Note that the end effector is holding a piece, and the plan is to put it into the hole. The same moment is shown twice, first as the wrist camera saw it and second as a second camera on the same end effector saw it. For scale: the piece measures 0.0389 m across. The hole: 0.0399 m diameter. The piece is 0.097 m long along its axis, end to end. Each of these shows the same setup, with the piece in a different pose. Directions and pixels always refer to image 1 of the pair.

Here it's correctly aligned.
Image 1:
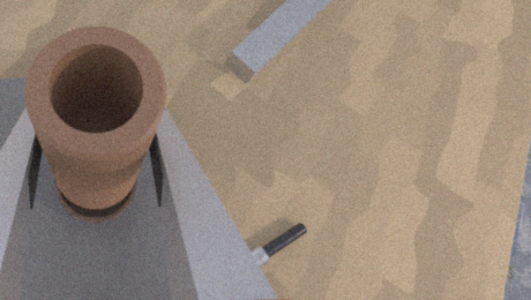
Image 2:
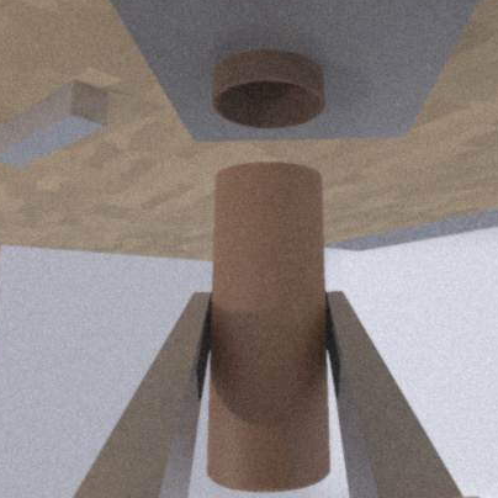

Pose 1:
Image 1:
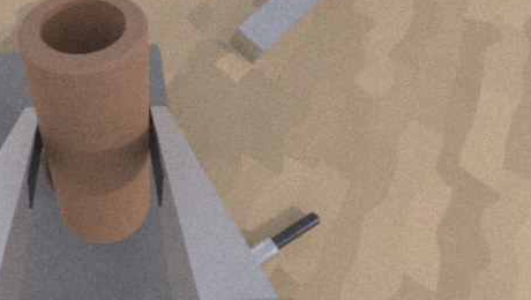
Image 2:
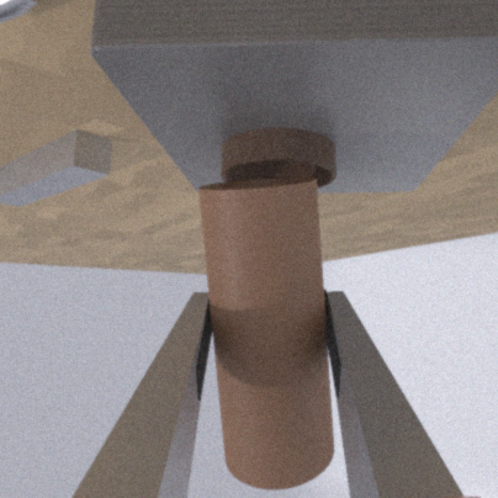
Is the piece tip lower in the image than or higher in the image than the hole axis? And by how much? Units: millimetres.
18.9 mm lower

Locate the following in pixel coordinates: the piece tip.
(104, 198)

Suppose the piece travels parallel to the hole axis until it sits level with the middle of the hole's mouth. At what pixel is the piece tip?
(104, 200)

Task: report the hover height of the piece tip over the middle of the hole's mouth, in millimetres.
7.5

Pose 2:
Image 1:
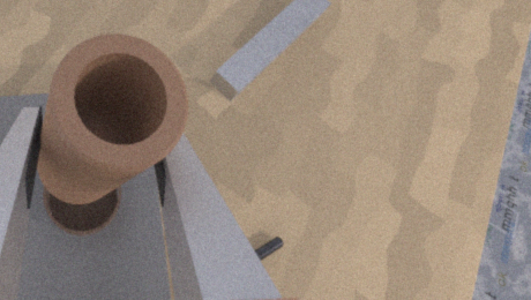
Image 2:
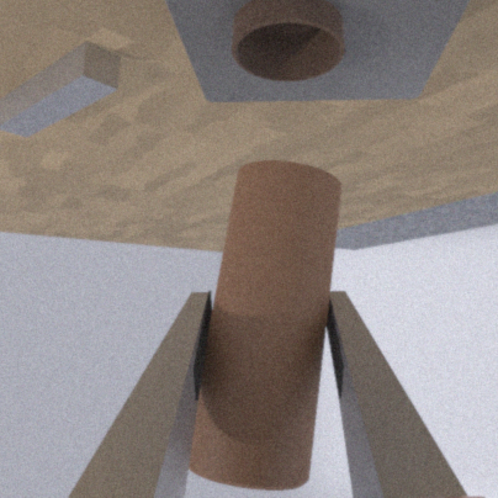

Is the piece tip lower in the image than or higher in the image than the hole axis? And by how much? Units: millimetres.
6.6 mm higher

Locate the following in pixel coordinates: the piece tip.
(79, 158)

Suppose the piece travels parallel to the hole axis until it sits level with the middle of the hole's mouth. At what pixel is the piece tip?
(82, 178)

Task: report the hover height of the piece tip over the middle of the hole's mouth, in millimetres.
48.7

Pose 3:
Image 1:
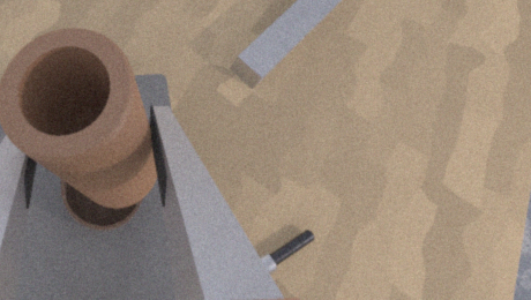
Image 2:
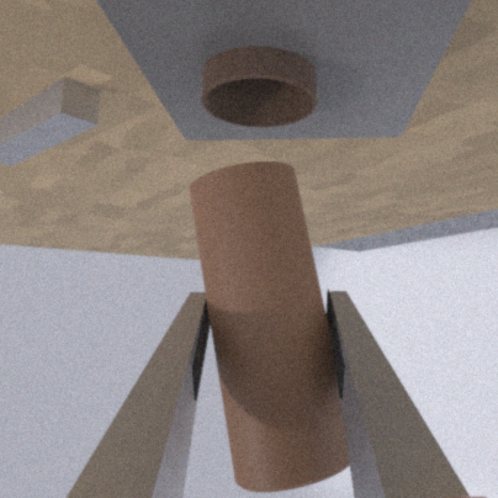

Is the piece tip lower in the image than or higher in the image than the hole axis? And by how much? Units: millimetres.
4.2 mm higher

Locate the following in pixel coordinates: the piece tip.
(116, 162)

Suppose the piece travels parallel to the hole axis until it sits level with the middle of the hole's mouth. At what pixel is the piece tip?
(114, 174)

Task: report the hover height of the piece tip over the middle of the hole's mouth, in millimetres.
28.5

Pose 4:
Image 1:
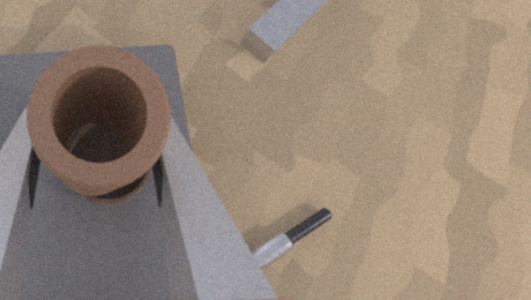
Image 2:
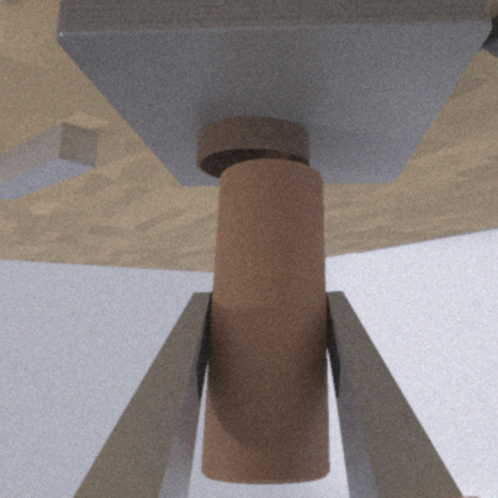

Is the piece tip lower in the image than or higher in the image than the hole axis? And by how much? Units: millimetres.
0.5 mm higher

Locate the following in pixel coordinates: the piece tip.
(93, 151)

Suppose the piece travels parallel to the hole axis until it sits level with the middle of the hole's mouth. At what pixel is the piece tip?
(93, 154)

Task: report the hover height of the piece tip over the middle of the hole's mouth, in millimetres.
5.9
